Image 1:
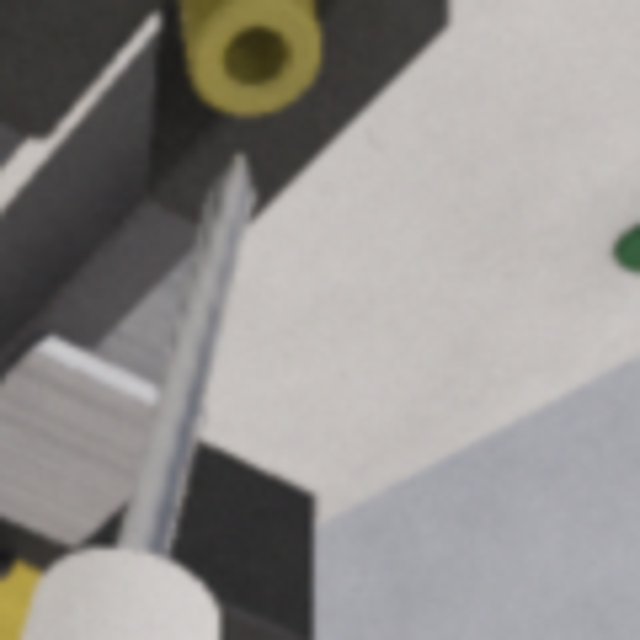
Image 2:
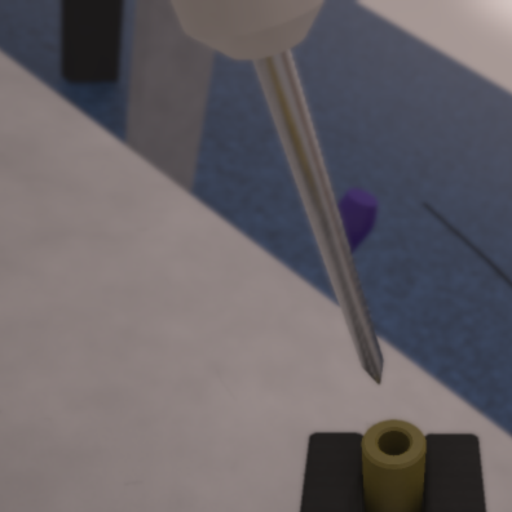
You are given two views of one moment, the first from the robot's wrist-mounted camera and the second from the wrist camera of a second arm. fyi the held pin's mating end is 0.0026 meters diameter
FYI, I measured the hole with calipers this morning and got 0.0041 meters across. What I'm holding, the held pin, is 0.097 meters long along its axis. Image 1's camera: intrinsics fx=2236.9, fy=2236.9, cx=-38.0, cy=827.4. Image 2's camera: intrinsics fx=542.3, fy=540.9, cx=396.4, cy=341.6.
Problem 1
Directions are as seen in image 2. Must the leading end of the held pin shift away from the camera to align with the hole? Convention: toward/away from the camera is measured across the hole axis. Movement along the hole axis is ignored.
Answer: Yes

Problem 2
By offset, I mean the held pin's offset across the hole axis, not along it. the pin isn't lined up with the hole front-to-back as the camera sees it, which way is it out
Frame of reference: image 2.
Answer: forward, toward the camera

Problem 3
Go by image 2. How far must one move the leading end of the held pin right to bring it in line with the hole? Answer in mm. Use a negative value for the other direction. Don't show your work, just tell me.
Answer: 1.7

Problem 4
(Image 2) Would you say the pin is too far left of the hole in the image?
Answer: Yes

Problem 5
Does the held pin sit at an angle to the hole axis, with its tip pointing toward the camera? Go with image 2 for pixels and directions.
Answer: No

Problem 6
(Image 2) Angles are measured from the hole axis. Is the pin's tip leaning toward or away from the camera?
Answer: It's leaning away from the camera.

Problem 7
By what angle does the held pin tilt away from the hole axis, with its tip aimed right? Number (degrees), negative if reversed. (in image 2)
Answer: 11
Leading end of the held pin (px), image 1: [241, 156]
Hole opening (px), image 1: [255, 60]
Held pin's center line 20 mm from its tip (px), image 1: [186, 376]
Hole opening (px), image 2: [393, 441]
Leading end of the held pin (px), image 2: [379, 383]
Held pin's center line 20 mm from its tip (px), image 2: [333, 242]
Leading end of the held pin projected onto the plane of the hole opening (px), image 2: [380, 445]
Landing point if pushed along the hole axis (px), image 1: [225, 57]
